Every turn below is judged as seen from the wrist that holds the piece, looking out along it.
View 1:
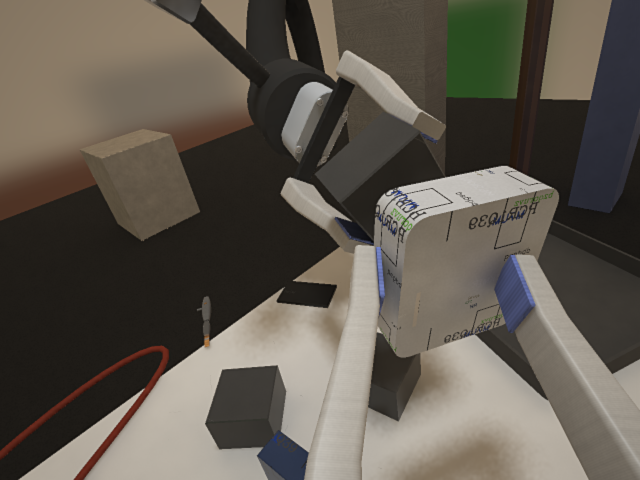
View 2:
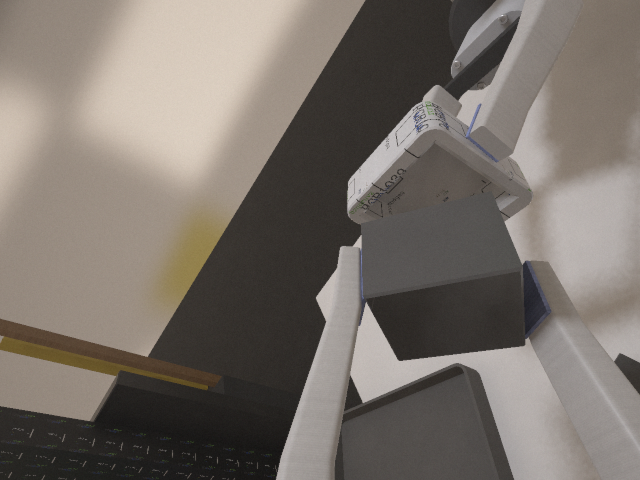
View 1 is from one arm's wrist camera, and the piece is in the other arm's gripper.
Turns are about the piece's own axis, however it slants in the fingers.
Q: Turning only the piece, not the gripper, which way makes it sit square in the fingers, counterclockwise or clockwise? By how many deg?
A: 25° clockwise
